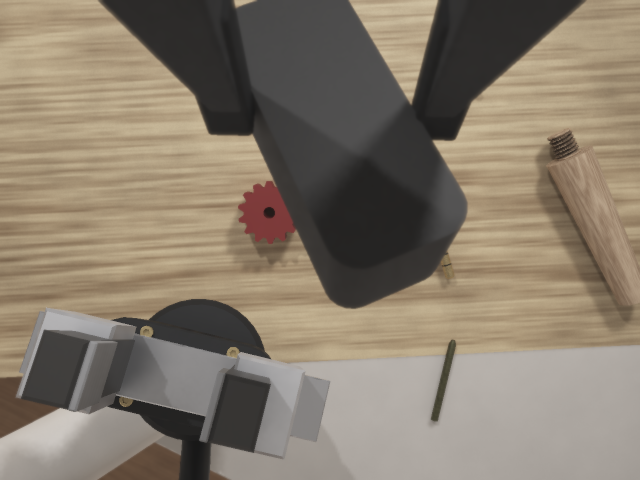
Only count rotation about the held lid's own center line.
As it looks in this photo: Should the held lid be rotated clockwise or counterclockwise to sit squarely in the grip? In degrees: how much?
Clockwise, 25°
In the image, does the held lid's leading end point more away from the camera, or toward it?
Away
